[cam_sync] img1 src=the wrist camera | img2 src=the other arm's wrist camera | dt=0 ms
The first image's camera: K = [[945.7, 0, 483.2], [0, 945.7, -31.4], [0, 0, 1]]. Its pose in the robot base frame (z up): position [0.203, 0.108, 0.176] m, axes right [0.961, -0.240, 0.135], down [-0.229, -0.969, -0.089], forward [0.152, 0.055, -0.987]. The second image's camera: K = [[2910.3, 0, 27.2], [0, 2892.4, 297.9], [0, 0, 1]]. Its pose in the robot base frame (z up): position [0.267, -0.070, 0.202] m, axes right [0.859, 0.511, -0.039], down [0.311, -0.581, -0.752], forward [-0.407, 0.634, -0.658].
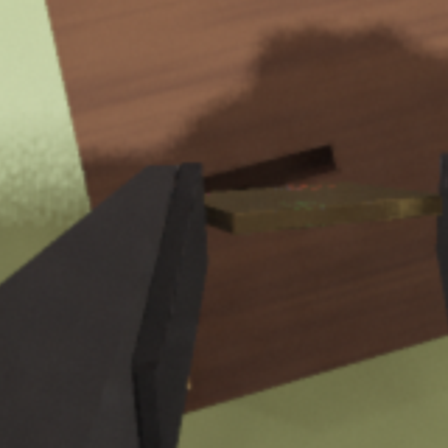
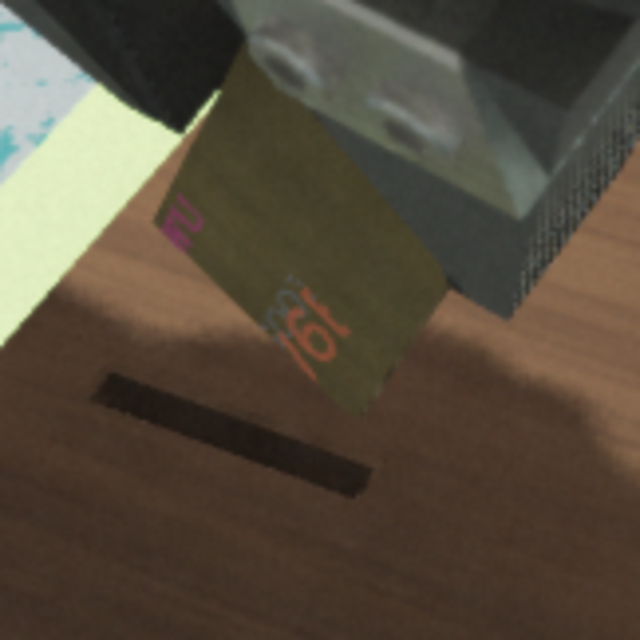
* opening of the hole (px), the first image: [249, 179]
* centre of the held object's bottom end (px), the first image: [262, 196]
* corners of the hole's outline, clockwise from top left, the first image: [159, 188], [330, 144], [337, 170], [165, 216]
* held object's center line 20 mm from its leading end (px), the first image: [310, 206]
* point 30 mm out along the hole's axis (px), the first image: [222, 212]
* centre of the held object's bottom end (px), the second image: [259, 314]
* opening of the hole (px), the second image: [229, 428]
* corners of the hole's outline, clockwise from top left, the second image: [111, 366], [375, 463], [354, 493], [87, 394]
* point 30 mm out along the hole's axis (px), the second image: [231, 160]
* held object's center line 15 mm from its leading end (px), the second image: [322, 207]
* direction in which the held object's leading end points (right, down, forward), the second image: [-0.27, 0.57, 0.77]
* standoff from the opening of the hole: 15.5 mm
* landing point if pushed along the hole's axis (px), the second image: [256, 448]
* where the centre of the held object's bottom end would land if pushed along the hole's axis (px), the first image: [272, 181]

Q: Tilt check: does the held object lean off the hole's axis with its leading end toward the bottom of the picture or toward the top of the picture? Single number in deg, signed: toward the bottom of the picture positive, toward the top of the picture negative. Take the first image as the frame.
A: 4.0

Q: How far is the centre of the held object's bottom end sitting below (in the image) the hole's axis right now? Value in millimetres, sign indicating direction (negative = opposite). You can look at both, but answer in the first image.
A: 0.3

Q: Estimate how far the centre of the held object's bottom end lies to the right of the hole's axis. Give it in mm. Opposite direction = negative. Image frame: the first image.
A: 3.4

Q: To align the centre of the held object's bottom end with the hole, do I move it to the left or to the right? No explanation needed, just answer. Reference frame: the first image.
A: left

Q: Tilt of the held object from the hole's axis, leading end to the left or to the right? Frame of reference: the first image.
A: left

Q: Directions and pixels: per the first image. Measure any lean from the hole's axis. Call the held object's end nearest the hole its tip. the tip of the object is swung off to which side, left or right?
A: left

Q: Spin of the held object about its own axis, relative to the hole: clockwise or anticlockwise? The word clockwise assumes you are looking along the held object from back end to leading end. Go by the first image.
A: clockwise

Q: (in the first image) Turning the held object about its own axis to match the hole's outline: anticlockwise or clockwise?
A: anticlockwise

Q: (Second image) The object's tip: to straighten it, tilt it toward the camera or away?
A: Toward, by 11.2°.

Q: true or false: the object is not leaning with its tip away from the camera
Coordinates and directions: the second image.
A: false
